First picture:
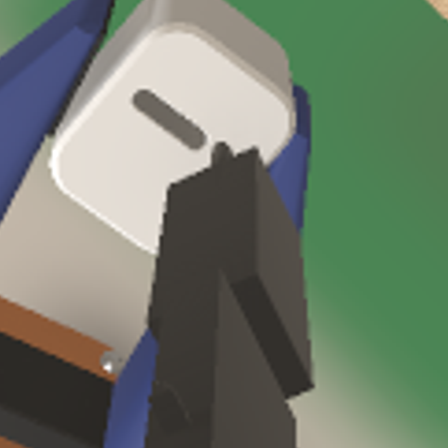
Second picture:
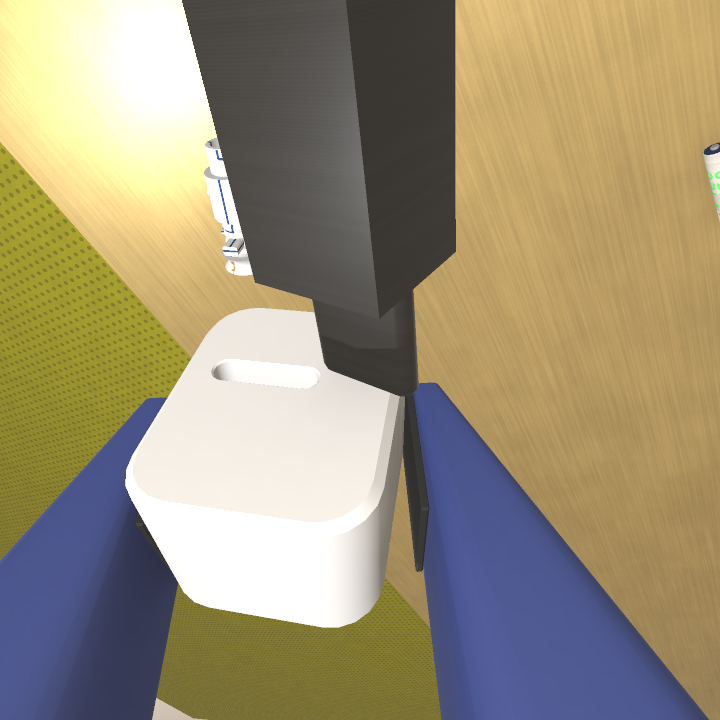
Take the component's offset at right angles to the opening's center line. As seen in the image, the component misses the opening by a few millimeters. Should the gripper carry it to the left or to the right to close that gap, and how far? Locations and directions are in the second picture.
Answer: To the left, 11.8 mm
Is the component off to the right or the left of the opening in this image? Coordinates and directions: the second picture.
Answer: The right
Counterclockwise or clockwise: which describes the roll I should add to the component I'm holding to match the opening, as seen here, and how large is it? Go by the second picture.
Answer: Counterclockwise, 25°.
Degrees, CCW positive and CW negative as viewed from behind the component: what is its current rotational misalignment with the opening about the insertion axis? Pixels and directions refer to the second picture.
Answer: -25°
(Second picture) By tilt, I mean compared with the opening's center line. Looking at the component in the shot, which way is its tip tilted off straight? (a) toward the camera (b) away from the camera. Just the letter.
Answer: a
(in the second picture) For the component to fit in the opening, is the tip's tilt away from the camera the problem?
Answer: No
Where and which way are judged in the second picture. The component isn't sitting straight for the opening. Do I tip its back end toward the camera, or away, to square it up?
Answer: Toward
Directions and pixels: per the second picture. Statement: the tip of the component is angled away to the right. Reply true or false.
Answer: true
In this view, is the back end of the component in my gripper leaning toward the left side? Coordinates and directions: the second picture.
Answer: Yes
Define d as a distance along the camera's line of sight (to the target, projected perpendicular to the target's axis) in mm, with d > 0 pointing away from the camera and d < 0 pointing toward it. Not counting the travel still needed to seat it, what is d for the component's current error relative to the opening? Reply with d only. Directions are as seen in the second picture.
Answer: -4.4
